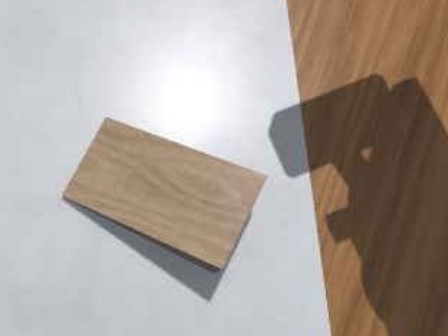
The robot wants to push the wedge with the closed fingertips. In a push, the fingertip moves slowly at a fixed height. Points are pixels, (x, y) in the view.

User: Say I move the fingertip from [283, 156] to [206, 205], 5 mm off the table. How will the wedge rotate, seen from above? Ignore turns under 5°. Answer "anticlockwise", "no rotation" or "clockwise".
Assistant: clockwise
